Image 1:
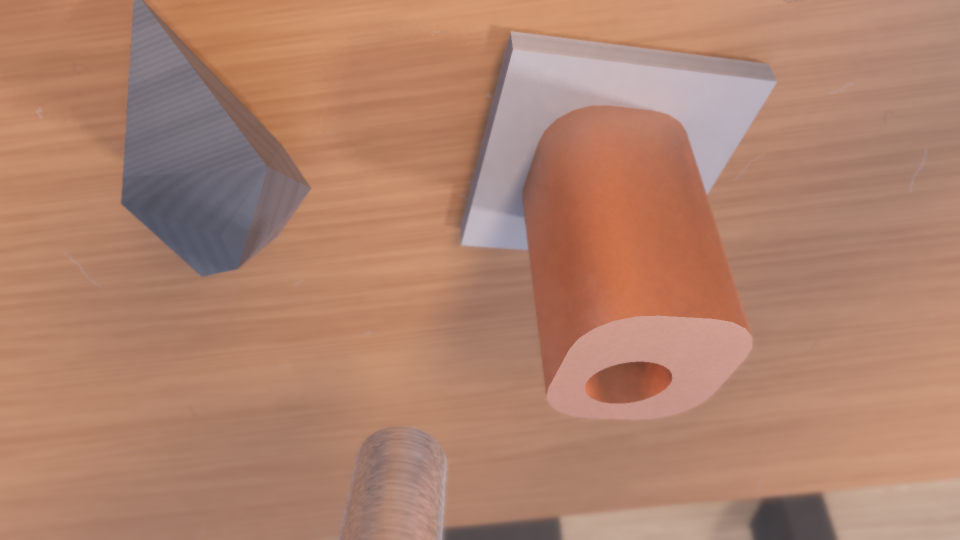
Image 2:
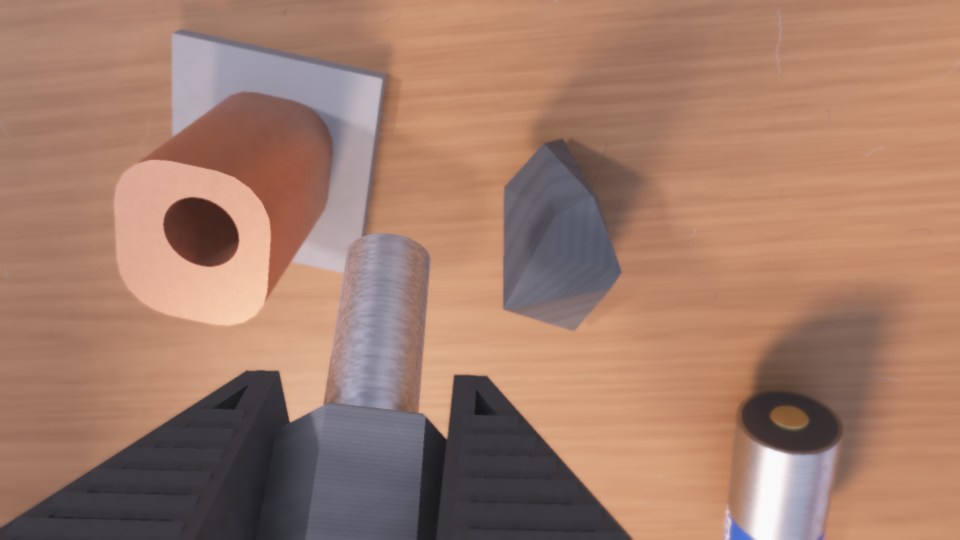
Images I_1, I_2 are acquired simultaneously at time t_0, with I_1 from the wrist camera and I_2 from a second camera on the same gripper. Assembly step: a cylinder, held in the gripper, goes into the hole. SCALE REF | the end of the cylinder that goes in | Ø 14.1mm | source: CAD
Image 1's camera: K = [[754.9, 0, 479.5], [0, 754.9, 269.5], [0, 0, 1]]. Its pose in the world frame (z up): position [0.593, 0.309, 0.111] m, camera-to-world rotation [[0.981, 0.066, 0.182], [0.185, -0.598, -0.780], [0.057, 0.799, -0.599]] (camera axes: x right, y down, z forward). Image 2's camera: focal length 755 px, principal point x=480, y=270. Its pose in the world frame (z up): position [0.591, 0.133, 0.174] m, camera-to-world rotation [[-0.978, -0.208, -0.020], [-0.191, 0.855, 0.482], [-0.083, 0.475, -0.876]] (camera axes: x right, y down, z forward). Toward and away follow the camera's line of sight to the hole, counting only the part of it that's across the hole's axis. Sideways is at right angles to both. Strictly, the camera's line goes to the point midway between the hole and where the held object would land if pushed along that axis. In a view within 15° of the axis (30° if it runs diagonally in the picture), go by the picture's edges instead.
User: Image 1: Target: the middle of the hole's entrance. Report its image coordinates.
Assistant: x=628, y=383

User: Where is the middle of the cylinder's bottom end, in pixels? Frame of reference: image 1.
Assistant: x=401, y=462

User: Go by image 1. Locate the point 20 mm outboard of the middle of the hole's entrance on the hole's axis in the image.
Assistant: x=651, y=502

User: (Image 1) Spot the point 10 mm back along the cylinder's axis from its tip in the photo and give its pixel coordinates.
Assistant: x=395, y=508

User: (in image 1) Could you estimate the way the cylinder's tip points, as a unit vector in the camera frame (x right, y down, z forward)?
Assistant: [0.00, -0.44, 0.90]

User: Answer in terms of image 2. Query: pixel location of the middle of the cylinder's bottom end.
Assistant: x=388, y=258

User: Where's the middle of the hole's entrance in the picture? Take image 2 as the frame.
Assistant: x=201, y=232

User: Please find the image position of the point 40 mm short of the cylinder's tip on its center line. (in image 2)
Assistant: x=361, y=493

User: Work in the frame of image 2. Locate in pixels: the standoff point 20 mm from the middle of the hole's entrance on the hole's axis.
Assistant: x=151, y=285

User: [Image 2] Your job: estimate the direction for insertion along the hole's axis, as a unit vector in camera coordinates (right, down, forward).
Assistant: [0.08, -0.48, 0.88]

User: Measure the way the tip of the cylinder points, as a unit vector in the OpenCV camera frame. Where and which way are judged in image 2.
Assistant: [0.03, -0.83, 0.56]

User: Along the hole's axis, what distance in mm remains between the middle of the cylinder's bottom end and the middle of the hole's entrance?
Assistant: 10.7 mm

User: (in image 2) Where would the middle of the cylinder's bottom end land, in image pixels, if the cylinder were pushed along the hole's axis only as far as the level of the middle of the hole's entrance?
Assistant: x=399, y=231

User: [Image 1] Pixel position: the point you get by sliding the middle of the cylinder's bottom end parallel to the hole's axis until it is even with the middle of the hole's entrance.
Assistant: x=402, y=401

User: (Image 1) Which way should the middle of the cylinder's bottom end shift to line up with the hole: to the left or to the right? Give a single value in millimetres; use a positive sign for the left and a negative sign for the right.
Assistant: -37.5

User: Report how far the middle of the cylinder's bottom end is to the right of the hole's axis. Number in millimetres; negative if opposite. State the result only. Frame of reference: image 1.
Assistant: -37.5

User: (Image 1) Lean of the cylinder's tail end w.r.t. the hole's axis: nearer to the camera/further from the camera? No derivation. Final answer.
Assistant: Nearer

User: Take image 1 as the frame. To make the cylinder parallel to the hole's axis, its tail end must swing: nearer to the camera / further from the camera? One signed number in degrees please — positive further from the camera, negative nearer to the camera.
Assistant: 27.5

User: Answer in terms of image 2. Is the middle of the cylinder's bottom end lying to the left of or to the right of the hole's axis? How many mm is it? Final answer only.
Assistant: Right, 29.3 mm
